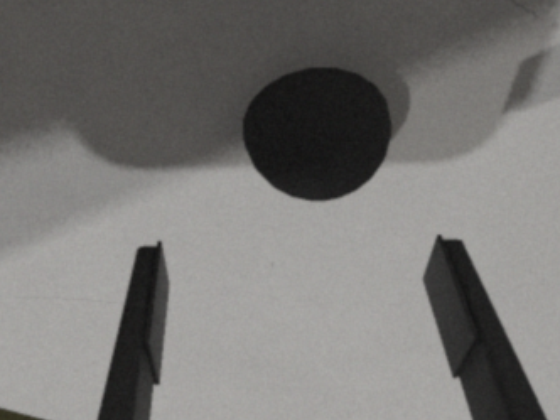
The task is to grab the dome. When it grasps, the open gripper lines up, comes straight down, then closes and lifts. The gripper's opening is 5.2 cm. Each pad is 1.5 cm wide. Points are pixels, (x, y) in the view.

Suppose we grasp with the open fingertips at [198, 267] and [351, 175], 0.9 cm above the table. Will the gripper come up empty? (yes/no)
yes
